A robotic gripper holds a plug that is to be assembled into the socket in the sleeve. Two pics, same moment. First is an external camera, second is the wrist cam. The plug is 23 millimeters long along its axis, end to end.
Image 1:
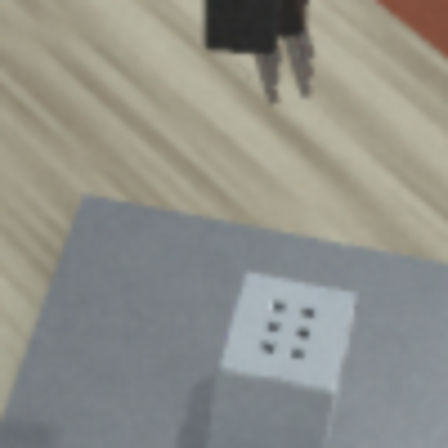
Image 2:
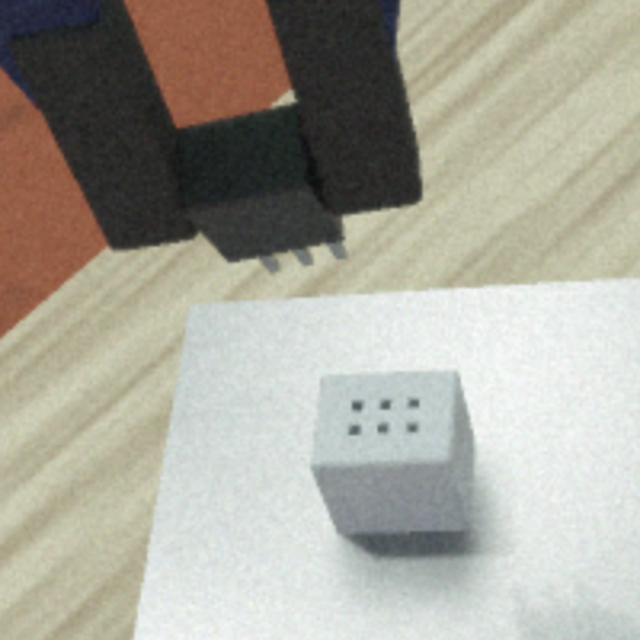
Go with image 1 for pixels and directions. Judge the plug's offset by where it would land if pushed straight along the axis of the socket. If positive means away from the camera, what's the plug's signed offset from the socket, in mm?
+1.3 mm

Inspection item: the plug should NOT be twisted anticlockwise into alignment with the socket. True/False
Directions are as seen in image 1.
True

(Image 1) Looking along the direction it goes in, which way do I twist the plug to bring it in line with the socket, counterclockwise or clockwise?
Twist it 7.5° clockwise.

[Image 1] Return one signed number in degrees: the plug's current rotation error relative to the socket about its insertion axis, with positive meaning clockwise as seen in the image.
-7.5

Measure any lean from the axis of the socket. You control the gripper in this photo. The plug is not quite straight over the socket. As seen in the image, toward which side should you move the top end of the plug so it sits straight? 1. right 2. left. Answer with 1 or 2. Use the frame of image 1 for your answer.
1

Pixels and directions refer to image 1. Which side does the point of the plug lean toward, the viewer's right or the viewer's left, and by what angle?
The viewer's right, 21.0°

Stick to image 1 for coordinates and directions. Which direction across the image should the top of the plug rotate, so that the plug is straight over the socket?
Right

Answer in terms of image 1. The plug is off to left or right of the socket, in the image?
Left
